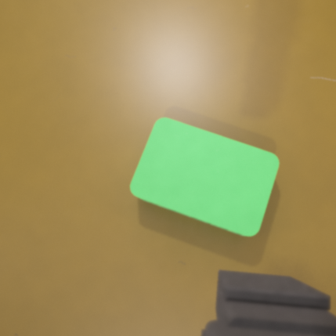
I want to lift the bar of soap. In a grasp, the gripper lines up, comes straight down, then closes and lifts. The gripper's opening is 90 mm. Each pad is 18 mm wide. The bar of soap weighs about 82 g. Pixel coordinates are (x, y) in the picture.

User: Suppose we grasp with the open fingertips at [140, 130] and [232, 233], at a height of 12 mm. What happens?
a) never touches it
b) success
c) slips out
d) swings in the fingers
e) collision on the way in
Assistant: e
